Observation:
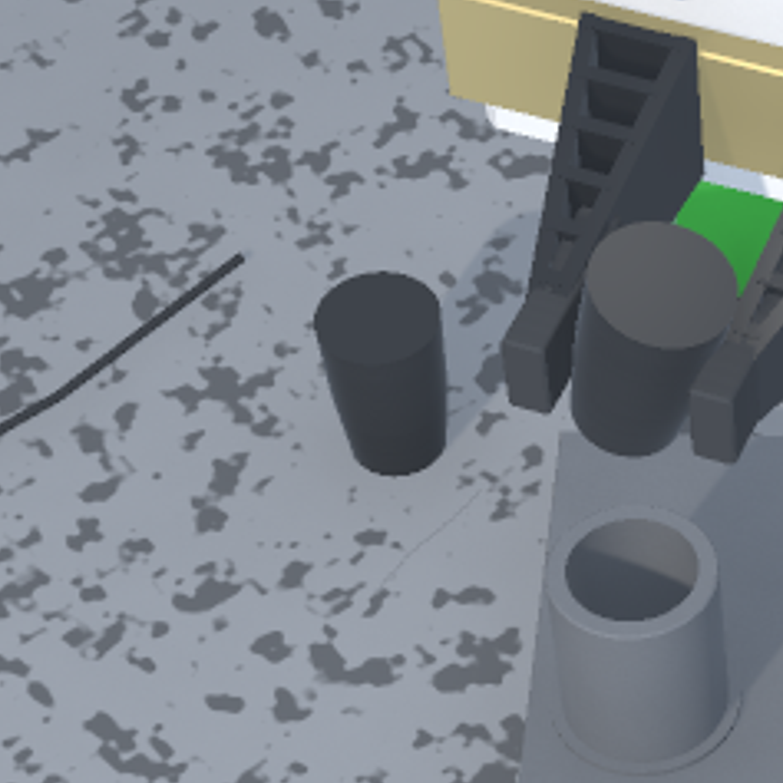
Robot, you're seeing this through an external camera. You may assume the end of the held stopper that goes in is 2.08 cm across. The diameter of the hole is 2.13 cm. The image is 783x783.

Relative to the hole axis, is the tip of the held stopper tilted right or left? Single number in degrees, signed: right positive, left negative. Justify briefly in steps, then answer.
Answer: Tip at (626, 408)
30 mm back along its center line: (661, 290)
If it were straight, that would be at (612, 265)
The difference has a component of 46.4 px right
At about 7.0 px/mm, that's 46.4 / 7.0 = 6.6 mm
Its top leans asin(6.6 / 30) = 13° that way, so its tip points left
So: -13
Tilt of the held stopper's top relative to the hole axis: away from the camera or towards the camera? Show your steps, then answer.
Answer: Tip at (626, 408)
30 mm back along its center line: (661, 290)
If it were straight, that would be at (612, 265)
The difference has a component of 23.3 px towards the camera
At about 5.06 px/mm, that's 23.3 / 5.06 = 4.6 mm
Its top leans asin(4.6 / 30) = 9° that way, so its tip points away from the camera
So: towards
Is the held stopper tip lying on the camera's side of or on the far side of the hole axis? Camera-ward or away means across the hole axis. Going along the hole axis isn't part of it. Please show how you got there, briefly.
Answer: Tip at (626, 408), hole at (632, 569)
Gap along the axis ≈ 39.2 mm
Pushed straight in, it lands at (644, 578)
Its miss has a component of 9.5 px towards the camera
Scale that way ≈ 4.84 px/mm
Offset = 9.5 / 4.84 = 2.0 mm
So: camera's side
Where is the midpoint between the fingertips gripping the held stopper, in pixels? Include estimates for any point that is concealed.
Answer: (617, 404)
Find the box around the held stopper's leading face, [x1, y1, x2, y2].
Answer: [570, 361, 683, 457]
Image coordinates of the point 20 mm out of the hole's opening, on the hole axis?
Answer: (623, 485)
